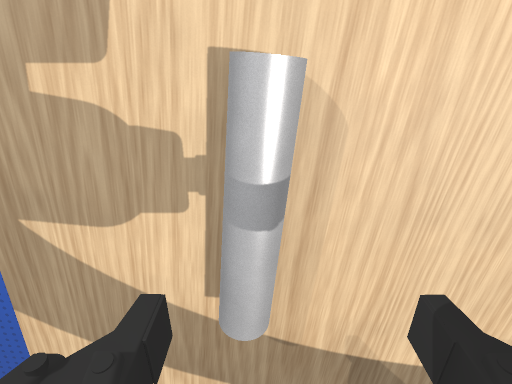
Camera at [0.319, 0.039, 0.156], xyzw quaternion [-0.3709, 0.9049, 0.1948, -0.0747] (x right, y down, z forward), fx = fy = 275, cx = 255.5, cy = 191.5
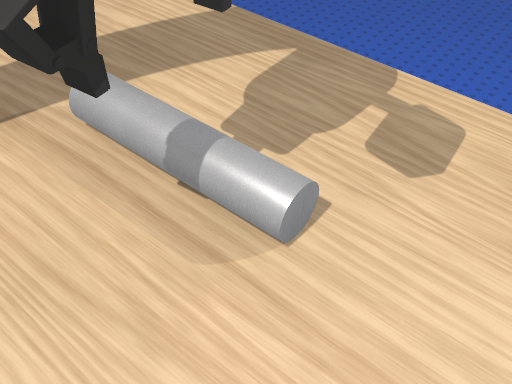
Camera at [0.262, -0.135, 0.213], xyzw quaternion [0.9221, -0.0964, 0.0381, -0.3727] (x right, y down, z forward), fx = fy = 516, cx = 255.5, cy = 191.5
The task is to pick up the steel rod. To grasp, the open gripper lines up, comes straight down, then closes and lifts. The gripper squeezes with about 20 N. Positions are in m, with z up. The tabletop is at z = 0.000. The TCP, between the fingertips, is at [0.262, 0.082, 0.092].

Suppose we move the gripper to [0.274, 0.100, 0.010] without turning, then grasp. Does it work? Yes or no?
Yes

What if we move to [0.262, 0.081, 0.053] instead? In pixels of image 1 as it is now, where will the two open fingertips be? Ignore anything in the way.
[196, 243] and [369, 243]

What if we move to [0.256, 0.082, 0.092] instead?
[184, 325] and [423, 326]

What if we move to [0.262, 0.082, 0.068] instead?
[187, 265] and [381, 266]

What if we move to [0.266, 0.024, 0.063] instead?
[287, 154] and [509, 154]

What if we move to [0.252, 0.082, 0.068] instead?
[206, 279] and [395, 279]
